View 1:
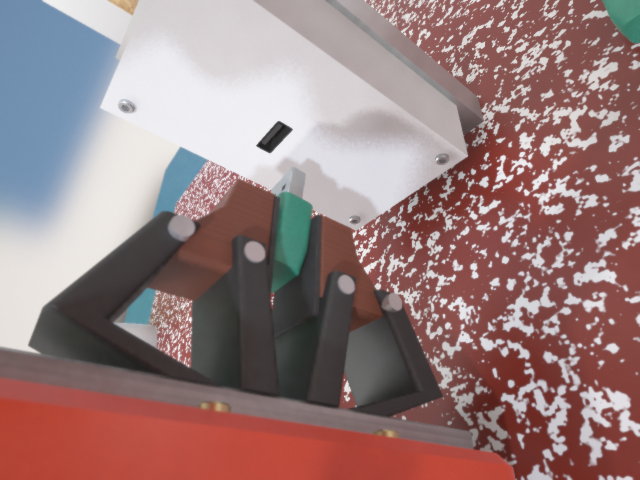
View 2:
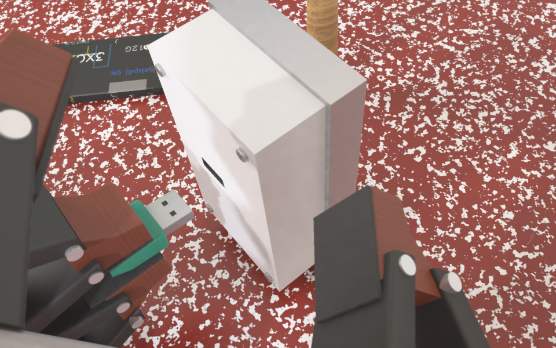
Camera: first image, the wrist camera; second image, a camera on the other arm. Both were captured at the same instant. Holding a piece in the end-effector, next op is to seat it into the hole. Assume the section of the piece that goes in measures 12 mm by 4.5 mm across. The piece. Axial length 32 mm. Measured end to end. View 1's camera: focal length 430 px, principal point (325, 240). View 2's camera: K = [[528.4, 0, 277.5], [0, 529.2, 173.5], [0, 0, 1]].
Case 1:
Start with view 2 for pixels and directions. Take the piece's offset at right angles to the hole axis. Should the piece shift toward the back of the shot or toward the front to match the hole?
Toward the front
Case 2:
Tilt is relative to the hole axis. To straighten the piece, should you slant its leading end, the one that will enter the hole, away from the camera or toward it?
toward
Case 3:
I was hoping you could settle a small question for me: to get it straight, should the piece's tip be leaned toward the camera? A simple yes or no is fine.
Yes
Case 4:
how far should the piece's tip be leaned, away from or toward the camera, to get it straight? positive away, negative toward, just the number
-4°
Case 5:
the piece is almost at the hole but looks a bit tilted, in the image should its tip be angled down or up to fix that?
its tip should be angled up.
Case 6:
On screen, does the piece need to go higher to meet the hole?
Yes
